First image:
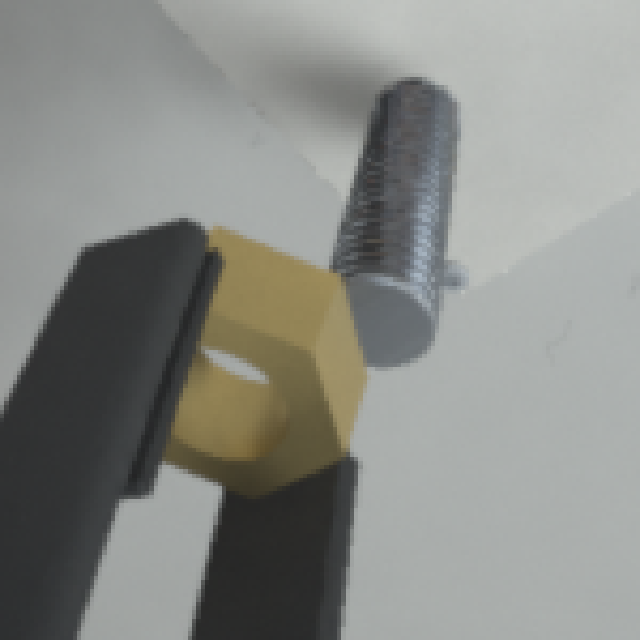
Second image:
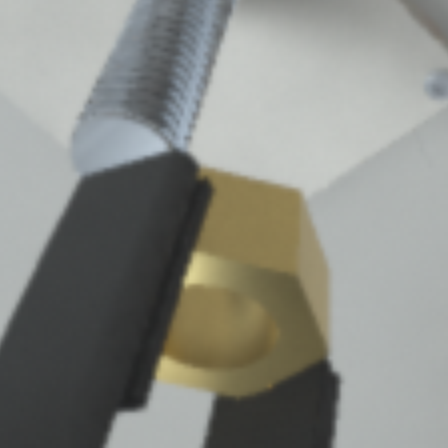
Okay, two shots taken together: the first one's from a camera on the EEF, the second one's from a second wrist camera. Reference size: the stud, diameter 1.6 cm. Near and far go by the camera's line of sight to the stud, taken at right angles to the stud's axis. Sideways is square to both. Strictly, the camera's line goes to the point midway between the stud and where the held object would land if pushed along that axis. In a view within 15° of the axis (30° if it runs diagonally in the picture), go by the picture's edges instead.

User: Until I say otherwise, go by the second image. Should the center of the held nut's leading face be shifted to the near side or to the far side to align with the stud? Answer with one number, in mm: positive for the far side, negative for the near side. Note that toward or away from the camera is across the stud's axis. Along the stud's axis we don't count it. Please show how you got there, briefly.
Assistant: The second image: leading end at (217, 244), stud at (123, 162)
The first image: leading end at (251, 329), stud at (375, 326)
Let g be the gap along the axis, d the offset away from the second image's camera, and s the offset to the right in the second image
s ≈ 14.6 mm
In the second image it looks 5.3 mm out along the axis: 0.68 g + 0.73 d - 0.07 s = 5.3
In the first image it looks 3.4 mm out along the axis: 0.67 g - 0.73 d - 0.15 s = 3.4
Solving: g = 8.8 mm, d = 0.4 mm
Final answer: -0.4

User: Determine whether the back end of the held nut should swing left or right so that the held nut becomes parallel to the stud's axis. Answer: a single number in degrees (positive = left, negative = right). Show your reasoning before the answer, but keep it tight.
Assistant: Leading end at (217, 244)
10 mm back along its center line: (209, 305)
If it were straight, that would be at (204, 303)
The difference has a component of 5.8 px right
At about 8.52 px/mm, that's 5.8 / 8.52 = 0.7 mm
Its back end leans asin(0.7 / 10) = 4° that way, so its leading end points left
Final answer: 4

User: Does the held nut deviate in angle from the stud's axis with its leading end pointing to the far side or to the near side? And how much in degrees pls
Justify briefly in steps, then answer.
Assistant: If it were straight, the held nut would be seen about 46° from end-on
It's seen about 48° from end-on
Its back end leans 48 - 46 = 2° to the far side, so its leading end points to the near side
Final answer: Near side, 2°
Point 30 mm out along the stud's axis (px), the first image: (340, 512)
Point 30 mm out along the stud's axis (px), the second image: (60, 337)
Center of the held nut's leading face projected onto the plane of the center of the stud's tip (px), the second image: (227, 198)
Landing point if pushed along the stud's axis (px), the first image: (267, 284)
